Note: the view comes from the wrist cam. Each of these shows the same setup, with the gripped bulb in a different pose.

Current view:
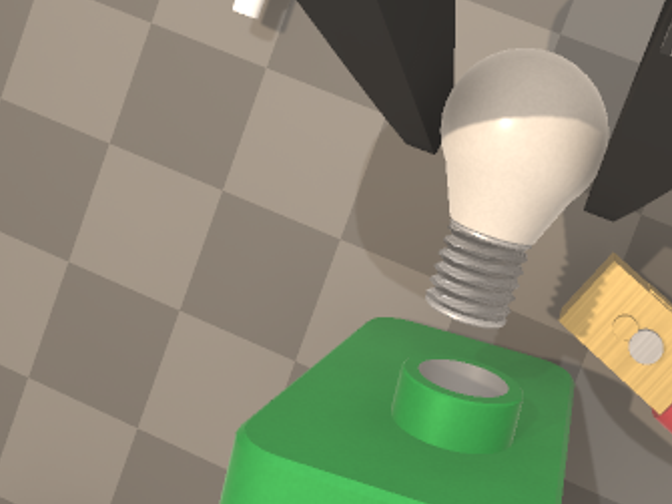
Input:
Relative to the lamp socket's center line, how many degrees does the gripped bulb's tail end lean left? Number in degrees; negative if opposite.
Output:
-4.3

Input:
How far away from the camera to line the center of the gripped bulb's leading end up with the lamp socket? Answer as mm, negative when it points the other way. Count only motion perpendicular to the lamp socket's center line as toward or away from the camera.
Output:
-4
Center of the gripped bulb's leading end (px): (464, 311)
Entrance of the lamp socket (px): (463, 377)

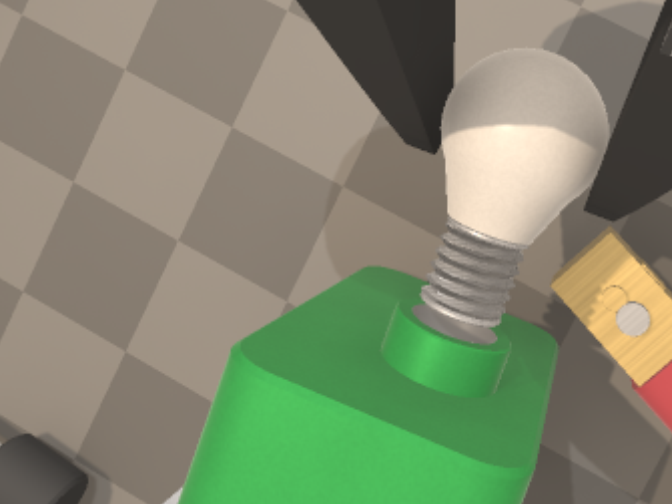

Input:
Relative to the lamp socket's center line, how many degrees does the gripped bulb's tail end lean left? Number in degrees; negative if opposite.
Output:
0.0

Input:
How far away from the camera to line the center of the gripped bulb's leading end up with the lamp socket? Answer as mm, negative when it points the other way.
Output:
0
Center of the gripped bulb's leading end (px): (459, 309)
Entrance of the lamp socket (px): (454, 323)

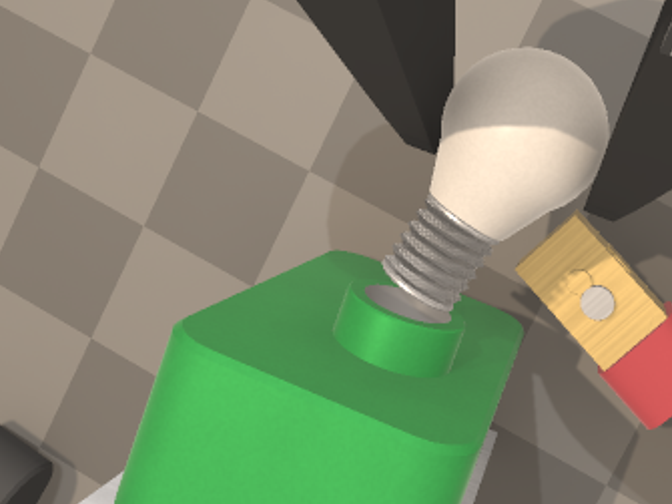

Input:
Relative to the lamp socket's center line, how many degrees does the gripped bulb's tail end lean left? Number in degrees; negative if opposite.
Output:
-14.9

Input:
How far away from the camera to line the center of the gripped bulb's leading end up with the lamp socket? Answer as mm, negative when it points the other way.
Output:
-2
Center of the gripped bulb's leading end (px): (416, 286)
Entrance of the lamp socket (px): (408, 303)

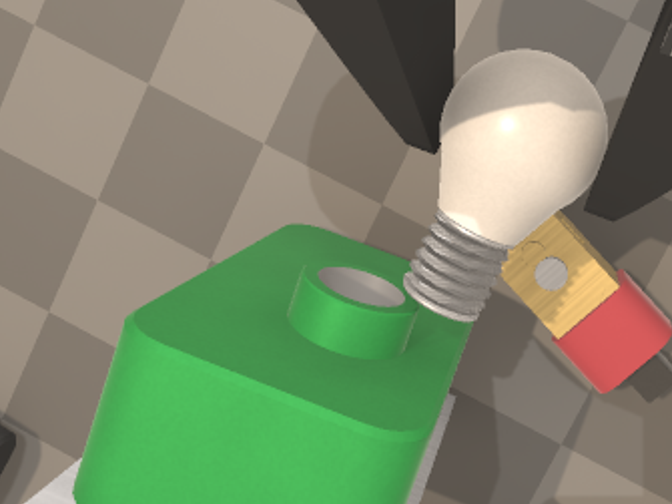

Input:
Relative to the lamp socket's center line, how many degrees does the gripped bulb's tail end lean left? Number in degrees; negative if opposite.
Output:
-6.9

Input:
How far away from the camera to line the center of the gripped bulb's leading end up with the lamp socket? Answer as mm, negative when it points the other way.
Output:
-1
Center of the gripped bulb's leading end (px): (439, 300)
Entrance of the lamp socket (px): (361, 286)

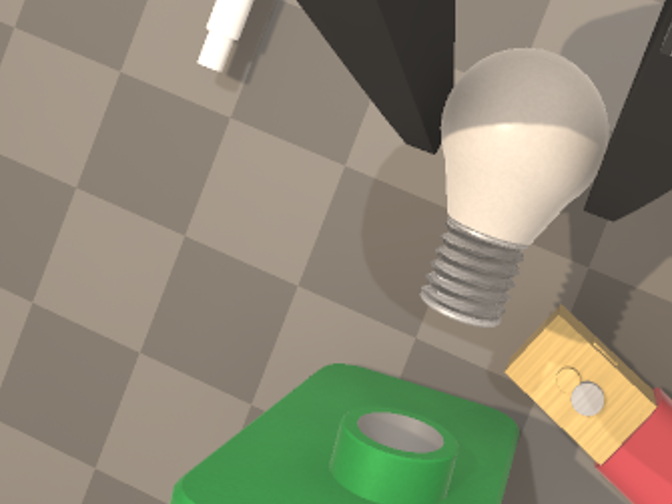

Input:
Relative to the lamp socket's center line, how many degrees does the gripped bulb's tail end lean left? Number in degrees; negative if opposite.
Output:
-5.0

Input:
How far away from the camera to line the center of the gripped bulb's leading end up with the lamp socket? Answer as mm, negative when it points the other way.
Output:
2
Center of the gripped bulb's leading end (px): (459, 309)
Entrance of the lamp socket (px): (400, 431)

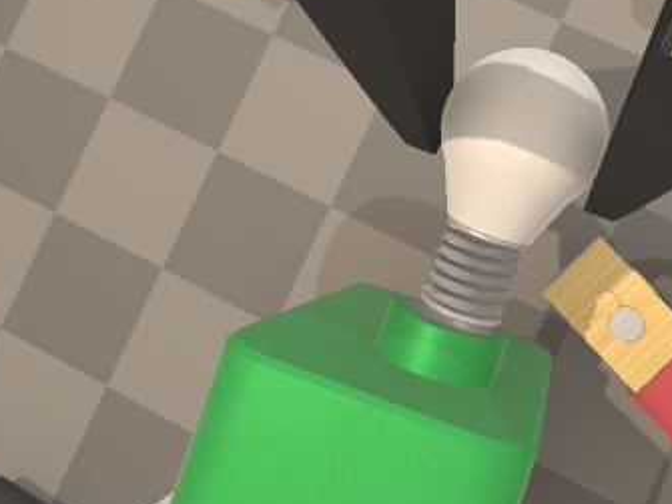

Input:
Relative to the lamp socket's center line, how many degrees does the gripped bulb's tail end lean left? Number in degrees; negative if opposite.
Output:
-1.7

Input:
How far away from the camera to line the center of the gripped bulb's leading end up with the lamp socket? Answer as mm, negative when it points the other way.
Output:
-1
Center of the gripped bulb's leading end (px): (459, 309)
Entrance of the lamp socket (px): (450, 317)

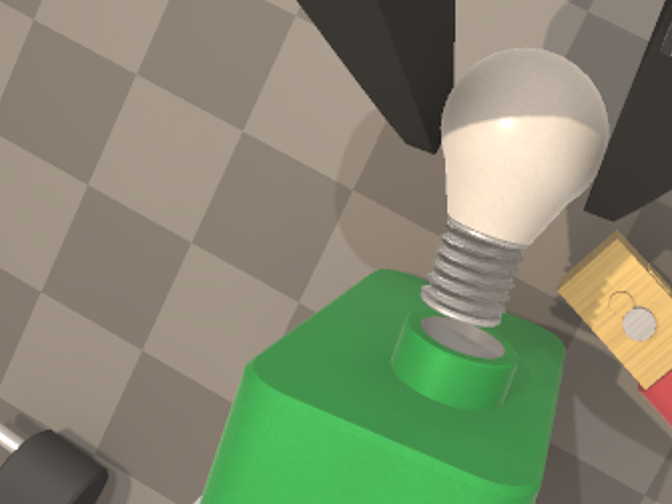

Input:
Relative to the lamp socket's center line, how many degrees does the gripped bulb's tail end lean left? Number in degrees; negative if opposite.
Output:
-0.1

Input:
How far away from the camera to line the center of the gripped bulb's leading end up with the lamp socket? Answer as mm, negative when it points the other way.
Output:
3
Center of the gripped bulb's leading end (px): (459, 309)
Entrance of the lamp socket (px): (462, 336)

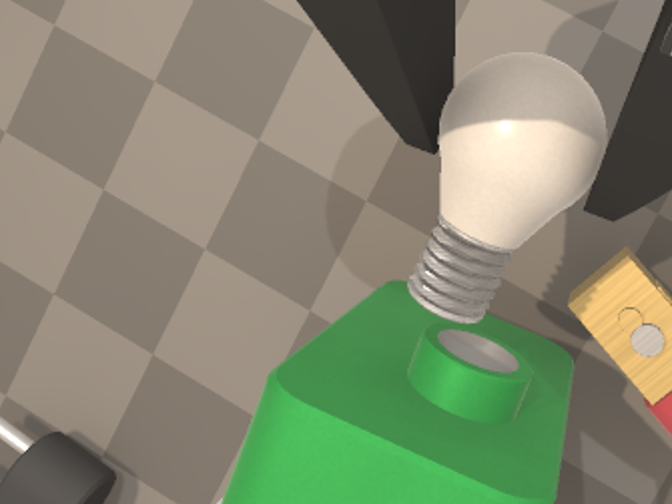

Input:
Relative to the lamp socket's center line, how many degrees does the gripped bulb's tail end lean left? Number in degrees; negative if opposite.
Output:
-4.1

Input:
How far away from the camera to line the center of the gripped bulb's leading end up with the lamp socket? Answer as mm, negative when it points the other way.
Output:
3
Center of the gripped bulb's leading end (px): (444, 301)
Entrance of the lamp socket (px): (478, 350)
